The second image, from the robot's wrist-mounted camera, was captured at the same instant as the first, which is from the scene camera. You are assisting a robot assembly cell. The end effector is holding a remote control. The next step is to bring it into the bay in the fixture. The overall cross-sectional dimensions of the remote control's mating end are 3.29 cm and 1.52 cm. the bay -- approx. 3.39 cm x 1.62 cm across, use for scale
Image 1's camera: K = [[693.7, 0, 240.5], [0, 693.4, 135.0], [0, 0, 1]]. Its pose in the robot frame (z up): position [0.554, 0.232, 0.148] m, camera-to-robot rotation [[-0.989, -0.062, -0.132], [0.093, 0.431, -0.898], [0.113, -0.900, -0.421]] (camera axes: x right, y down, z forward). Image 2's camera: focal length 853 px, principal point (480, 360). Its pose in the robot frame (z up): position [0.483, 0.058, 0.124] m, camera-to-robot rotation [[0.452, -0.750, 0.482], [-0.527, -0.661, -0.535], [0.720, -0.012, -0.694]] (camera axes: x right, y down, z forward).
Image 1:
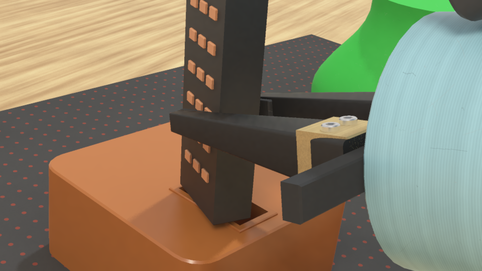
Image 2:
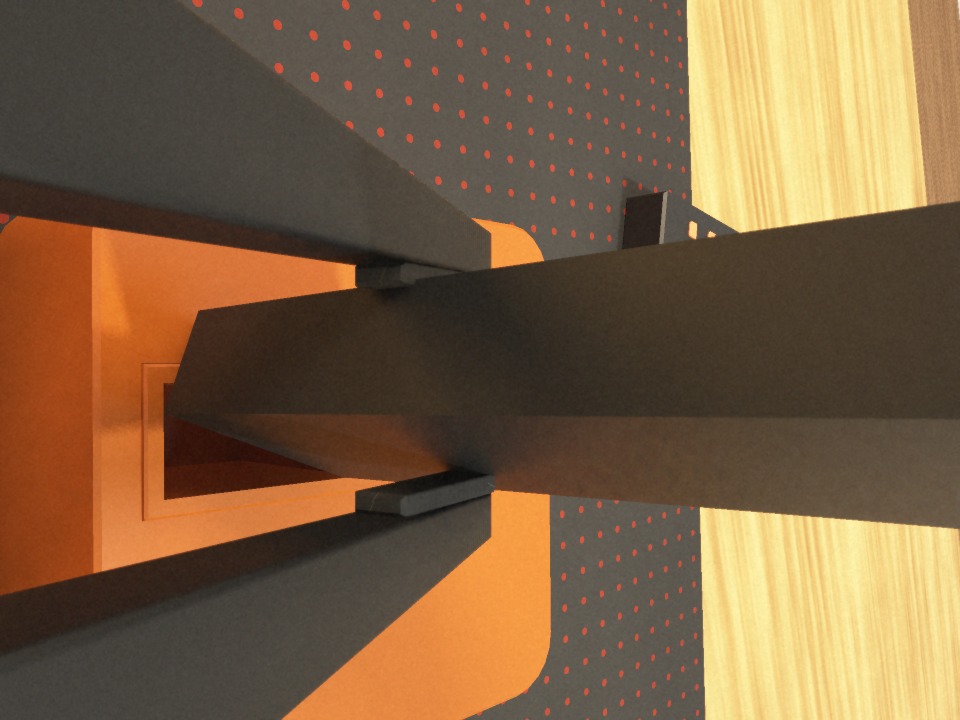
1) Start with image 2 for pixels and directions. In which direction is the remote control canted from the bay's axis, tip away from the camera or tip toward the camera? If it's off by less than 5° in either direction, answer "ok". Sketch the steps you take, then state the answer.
Tip at (272, 399)
50 mm back along its center line: (530, 397)
If it were straight, that would be at (519, 408)
The difference has a component of 11.2 px away from the camera
At about 5.84 px/mm, that's 11.2 / 5.84 = 1.9 mm
Its back end leans asin(1.9 / 50) = 2° that way, so its tip points toward the camera
Answer: ok

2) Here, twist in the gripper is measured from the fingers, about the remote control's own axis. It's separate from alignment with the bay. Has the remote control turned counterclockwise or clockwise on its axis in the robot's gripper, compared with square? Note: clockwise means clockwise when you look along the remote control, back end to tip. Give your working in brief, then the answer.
Across its tip, its midline runs from (259, 442) to (284, 358)
Square in the fingers, that would run from (273, 444) to (271, 355)
So it's rolled about 21° clockwise
Answer: Clockwise

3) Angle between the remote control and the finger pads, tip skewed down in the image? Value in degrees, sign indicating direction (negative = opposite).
2

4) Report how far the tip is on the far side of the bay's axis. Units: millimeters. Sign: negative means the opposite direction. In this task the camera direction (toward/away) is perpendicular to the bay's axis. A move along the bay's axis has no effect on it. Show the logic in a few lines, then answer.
Image 2: tip at (272, 399), bay at (270, 433)
Image 1: tip at (213, 202), bay at (222, 199)
Let g be the gap along the axis, d the offset away from image 2's camera, and s the offset downward in image 2
s ≈ -5.2 mm
In image 2 it looks -0.3 mm out along the axis: 0.54 g + 0.84 d + 0.03 s = -0.3
In image 1 it looks -1.3 mm out along the axis: 0.86 g + 0.37 d + 0.34 s = -1.3
Solving: g = 0.9 mm, d = -0.7 mm
Answer: -0.7

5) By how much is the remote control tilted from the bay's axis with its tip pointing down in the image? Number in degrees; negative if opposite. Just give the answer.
2

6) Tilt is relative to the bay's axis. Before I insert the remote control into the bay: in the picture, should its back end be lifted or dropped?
Dropped

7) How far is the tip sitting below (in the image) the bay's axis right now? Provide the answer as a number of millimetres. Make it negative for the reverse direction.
-5.2

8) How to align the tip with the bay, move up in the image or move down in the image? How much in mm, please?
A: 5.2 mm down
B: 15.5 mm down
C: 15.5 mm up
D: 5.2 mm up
A

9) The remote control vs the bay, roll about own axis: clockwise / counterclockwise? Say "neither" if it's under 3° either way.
Clockwise

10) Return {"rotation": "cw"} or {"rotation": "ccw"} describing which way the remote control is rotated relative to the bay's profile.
{"rotation": "cw"}

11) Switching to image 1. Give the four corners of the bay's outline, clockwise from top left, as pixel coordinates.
(178, 188), (207, 176), (268, 211), (239, 225)

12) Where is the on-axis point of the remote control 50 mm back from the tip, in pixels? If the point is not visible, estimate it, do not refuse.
(220, 80)

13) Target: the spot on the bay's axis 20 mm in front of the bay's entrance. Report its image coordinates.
(228, 154)

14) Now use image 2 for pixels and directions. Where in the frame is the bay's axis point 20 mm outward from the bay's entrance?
(350, 440)

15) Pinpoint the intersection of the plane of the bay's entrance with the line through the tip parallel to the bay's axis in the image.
(269, 399)

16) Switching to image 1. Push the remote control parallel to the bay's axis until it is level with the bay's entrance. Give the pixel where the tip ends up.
(213, 203)
